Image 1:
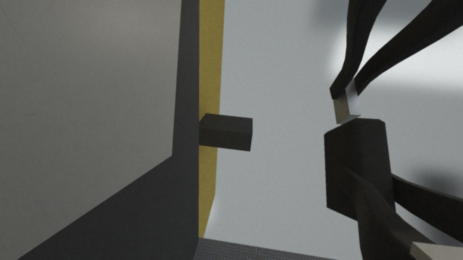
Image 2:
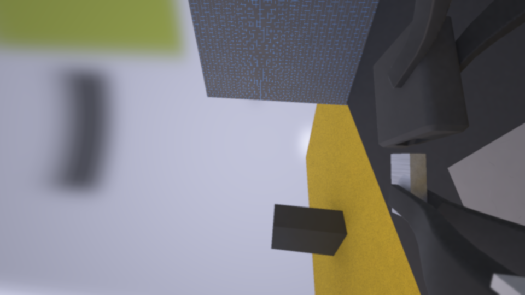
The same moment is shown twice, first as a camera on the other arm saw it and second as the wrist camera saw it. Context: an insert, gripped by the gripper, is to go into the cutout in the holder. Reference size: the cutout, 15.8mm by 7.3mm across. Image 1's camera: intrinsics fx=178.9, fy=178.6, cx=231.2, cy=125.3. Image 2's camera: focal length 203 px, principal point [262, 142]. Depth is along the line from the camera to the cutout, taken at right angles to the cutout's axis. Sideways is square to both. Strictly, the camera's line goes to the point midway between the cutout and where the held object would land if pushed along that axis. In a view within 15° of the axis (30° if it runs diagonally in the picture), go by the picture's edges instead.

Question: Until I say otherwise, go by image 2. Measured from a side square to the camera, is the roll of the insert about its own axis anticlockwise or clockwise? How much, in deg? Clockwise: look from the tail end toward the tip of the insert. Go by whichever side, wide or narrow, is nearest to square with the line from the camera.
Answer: clockwise, 30.5°
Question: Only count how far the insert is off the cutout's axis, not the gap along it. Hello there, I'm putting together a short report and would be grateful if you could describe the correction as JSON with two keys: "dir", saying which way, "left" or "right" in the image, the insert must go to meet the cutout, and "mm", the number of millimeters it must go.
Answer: {"dir": "right", "mm": 2}
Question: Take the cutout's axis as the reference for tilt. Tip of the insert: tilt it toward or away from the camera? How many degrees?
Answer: Away, 7.0°
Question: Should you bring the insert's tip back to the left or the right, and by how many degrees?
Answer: The left, 3.5°
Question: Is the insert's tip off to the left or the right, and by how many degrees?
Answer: The right, 3.5°
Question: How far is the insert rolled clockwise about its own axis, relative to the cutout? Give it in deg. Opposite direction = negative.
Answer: -2.7
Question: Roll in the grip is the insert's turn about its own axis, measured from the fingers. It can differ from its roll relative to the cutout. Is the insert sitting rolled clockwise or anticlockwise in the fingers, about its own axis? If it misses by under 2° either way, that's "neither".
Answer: neither
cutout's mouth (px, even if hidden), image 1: [346, 127]
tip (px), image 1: [348, 119]
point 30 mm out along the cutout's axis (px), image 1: [343, 83]
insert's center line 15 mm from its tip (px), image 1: [344, 99]
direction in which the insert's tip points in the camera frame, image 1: [-0.08, 0.93, -0.37]
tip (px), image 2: [406, 153]
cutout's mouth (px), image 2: [411, 142]
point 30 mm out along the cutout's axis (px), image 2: [417, 208]
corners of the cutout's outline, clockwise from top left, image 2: [393, 145], [414, 138], [432, 139], [407, 145]
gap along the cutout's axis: 5 mm
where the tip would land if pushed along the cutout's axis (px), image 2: [405, 142]
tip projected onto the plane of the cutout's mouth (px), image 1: [348, 128]
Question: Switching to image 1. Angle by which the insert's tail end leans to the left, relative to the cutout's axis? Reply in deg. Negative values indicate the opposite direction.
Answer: 4.6
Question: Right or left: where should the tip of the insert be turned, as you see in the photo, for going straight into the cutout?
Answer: left
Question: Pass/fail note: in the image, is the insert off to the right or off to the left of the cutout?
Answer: Off to the right
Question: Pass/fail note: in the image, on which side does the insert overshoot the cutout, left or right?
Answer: Right
